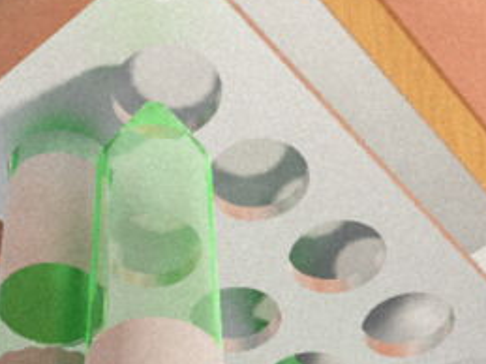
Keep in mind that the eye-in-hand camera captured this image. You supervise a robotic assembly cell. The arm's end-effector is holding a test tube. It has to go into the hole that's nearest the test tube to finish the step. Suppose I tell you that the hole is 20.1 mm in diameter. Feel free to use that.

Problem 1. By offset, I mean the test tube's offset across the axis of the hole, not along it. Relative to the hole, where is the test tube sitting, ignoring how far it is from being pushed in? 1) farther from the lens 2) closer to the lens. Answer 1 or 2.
2
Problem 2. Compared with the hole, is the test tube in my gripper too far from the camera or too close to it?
It's too close to the camera.
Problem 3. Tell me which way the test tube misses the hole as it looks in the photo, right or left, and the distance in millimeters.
Left, 2.4 millimeters
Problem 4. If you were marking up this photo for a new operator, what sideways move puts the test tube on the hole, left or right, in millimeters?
Right, 2.4 mm
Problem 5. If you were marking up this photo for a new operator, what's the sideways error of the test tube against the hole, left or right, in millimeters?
Left, 2.4 mm
